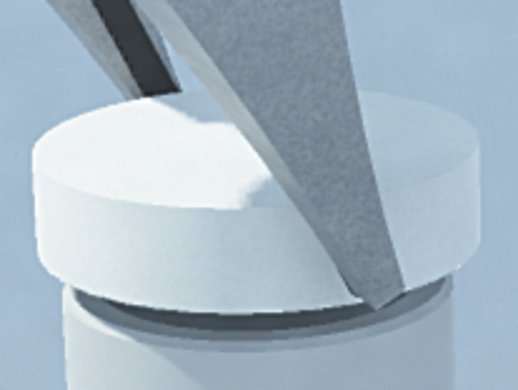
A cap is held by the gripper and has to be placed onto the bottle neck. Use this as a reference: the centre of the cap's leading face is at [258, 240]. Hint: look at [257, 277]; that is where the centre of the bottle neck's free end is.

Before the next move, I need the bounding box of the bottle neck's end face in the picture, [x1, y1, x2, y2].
[70, 221, 444, 341]

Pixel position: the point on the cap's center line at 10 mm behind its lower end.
[255, 160]

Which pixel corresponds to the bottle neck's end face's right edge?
[444, 270]

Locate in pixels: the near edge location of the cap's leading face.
[261, 313]

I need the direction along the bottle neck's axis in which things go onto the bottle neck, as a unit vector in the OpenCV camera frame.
[0.04, 0.97, 0.25]

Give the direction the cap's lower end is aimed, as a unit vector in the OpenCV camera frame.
[0.04, 0.97, 0.25]

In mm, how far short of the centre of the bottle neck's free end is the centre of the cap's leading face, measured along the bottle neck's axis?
4.6 mm

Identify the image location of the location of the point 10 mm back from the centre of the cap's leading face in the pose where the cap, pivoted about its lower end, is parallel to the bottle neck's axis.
[255, 160]

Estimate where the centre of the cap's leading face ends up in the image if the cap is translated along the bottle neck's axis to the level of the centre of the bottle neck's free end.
[259, 276]

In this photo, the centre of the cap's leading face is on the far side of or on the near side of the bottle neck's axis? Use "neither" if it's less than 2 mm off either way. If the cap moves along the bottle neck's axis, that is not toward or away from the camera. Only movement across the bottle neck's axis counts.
neither
